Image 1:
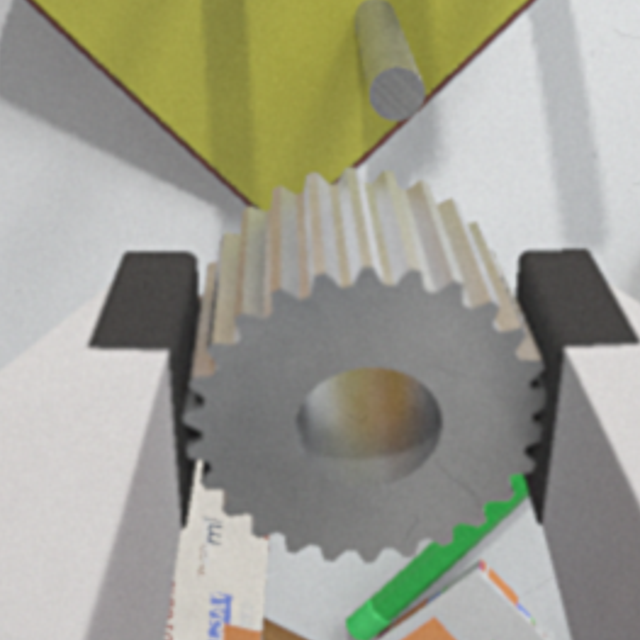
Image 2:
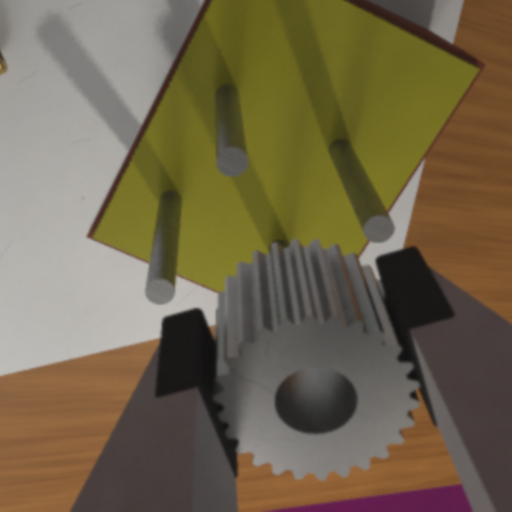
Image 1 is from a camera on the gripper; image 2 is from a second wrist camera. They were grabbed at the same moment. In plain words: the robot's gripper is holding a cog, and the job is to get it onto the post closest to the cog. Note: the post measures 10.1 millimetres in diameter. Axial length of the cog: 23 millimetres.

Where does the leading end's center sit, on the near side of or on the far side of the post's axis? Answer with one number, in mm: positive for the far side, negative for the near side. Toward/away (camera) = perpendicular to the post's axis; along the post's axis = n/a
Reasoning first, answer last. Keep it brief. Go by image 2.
Image 2: leading end at (301, 313), post at (232, 162)
Image 1: leading end at (353, 309), post at (397, 94)
Let g be the gap along the axis, d the offset away from image 2's camera, and s the offset to the right in image 2
s ≈ 11.0 mm
In image 2 it looks 30.3 mm out along the axis: 0.41 g + 0.91 d - 0.06 s = 30.3
In image 1 it looks 21.1 mm out along the axis: 0.29 g - 0.86 d - 0.43 s = 21.1
Solving: g = 81.3 mm, d = -2.6 mm
Answer: -2.6
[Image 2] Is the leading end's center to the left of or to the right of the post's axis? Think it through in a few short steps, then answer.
Leading end at (301, 313), post at (232, 162)
Gap along the axis ≈ 81.1 mm
Pushed straight on, it lands at (266, 149)
Its miss has a component of 35.4 px right
Scale that way ≈ 3.21 px/mm
Offset = 35.4 / 3.21 = 11.0 mm
Answer: right
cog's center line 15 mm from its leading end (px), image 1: (362, 383)
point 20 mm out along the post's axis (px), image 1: (407, 128)
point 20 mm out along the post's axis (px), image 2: (234, 190)
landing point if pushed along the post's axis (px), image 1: (335, 97)
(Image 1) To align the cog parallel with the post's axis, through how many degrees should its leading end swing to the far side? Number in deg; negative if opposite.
1
